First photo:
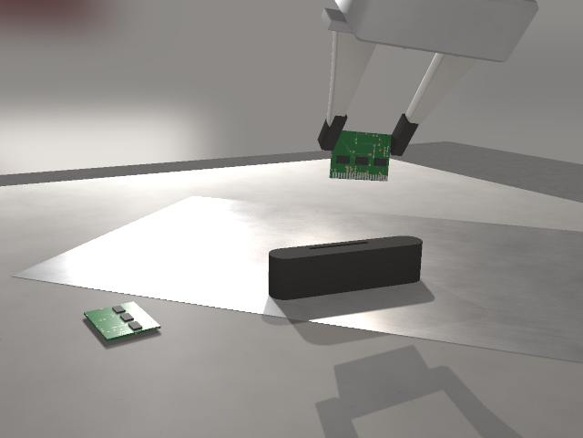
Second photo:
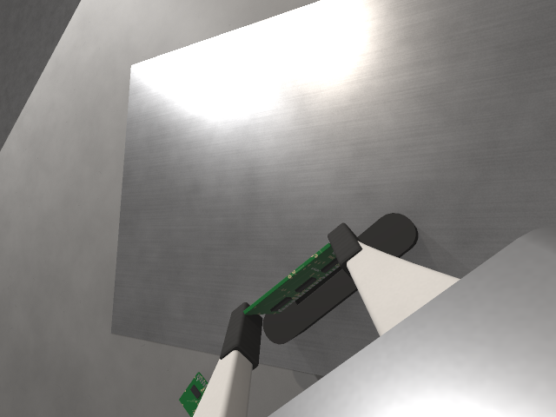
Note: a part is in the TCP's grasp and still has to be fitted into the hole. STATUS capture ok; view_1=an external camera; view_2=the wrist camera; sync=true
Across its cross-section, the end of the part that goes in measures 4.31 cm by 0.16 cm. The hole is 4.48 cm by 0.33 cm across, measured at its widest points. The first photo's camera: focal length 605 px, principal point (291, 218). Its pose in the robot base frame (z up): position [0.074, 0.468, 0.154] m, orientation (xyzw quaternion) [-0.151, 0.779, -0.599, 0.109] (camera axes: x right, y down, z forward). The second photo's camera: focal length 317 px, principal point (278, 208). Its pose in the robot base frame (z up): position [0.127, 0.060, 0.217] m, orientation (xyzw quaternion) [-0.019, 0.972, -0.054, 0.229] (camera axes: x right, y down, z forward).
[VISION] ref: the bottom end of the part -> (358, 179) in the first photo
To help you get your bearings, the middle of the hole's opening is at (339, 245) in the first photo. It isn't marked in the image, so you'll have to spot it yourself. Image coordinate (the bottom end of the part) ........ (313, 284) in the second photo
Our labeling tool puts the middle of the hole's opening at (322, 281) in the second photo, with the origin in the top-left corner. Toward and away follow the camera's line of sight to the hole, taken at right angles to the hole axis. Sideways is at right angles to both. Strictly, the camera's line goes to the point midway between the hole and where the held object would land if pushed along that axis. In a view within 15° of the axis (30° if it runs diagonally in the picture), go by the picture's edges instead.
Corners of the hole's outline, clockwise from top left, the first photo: (308, 247), (367, 241), (369, 242), (310, 249)
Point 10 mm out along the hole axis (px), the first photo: (339, 231)
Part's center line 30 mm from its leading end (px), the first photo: (362, 134)
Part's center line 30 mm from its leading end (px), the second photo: (287, 280)
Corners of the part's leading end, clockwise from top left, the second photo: (277, 310), (348, 255), (350, 258), (279, 313)
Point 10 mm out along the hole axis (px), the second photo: (316, 282)
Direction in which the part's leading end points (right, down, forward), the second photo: [0.42, 0.27, 0.86]
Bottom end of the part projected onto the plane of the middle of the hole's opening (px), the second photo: (339, 277)
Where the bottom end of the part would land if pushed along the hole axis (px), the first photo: (356, 245)

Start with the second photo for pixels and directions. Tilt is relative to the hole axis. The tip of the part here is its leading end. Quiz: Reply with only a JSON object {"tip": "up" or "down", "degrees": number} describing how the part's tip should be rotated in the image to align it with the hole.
{"tip": "up", "degrees": 8.5}

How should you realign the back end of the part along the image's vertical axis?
Tilt it down

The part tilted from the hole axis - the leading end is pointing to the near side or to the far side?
Far side

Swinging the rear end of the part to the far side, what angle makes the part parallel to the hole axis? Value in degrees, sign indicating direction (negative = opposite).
+3.5

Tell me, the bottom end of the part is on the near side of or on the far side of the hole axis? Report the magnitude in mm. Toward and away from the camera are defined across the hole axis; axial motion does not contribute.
Near side, 11.4 mm

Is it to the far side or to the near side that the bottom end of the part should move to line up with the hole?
Far side

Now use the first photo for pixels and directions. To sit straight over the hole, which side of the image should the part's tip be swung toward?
Right

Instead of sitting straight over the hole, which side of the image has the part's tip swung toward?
Left
